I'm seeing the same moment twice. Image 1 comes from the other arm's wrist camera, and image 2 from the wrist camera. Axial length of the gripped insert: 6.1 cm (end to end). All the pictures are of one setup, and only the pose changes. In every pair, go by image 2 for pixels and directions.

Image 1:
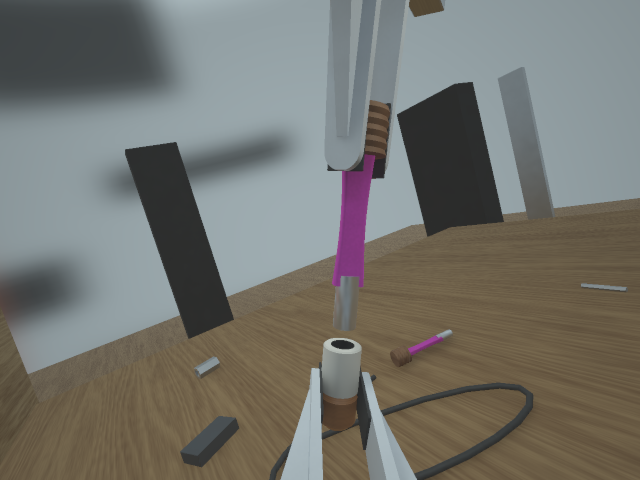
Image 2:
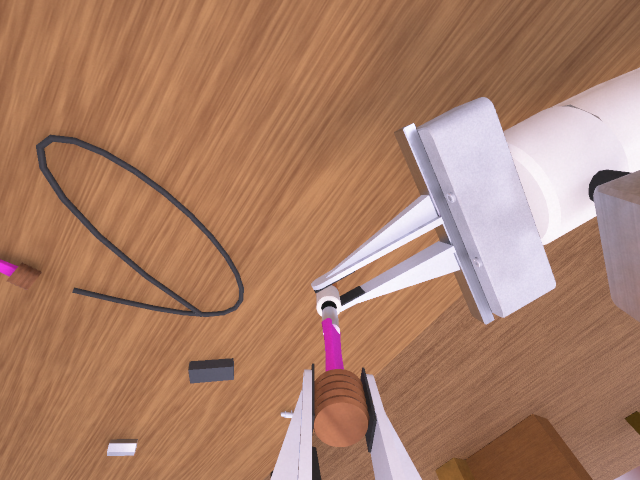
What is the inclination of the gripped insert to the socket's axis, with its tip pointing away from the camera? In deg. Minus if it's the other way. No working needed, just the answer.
0.0
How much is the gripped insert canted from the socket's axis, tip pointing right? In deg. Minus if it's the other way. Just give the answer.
0.0
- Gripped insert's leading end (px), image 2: (329, 313)

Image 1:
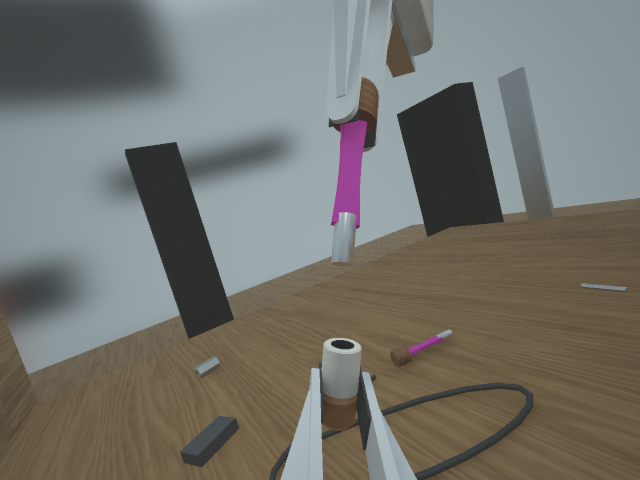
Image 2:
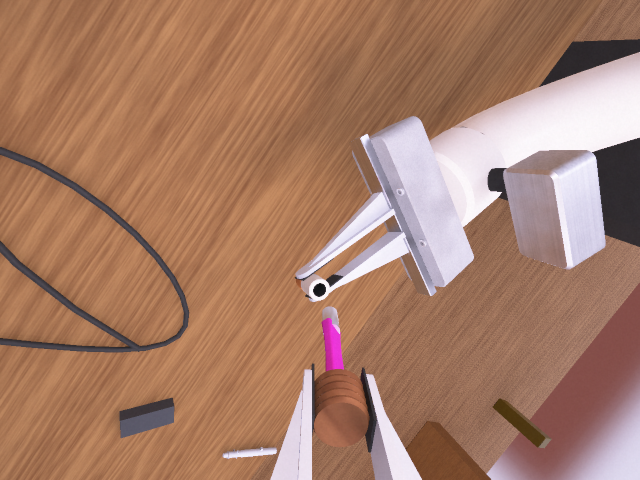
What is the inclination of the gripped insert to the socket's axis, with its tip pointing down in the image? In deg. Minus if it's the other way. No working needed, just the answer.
-7.5
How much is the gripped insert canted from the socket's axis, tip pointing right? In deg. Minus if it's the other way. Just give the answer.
19.3
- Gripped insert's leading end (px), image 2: (329, 313)

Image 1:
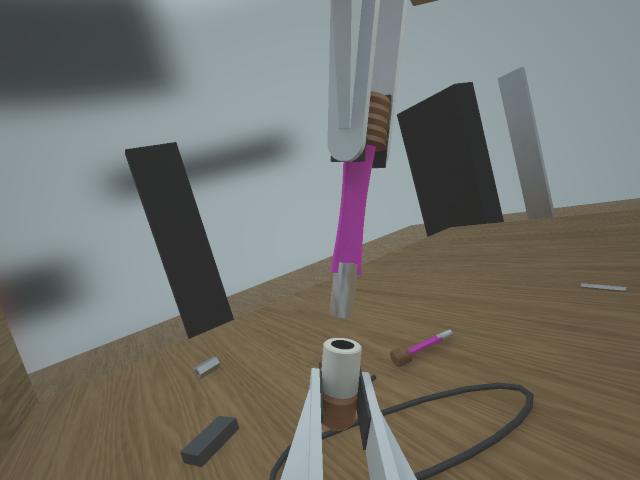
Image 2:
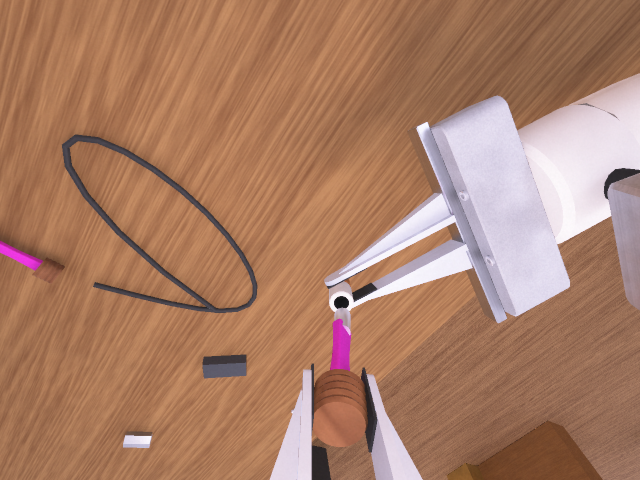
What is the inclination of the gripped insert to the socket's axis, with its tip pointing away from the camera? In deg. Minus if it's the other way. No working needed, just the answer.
0.8
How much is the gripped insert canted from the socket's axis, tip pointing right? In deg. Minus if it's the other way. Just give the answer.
3.7
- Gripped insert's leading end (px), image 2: (342, 314)
